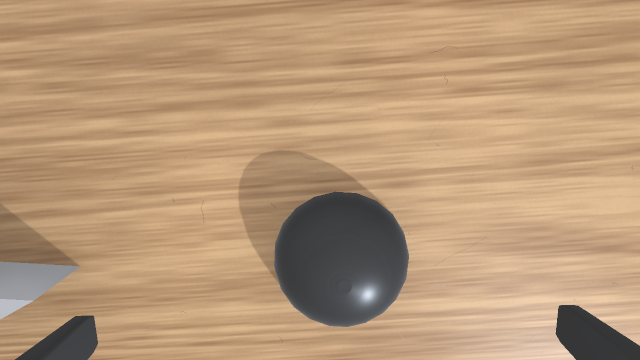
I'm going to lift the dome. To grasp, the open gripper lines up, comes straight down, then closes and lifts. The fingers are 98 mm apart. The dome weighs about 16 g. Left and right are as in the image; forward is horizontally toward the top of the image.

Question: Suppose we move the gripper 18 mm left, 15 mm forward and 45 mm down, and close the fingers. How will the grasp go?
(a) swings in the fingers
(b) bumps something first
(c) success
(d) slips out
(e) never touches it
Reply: e
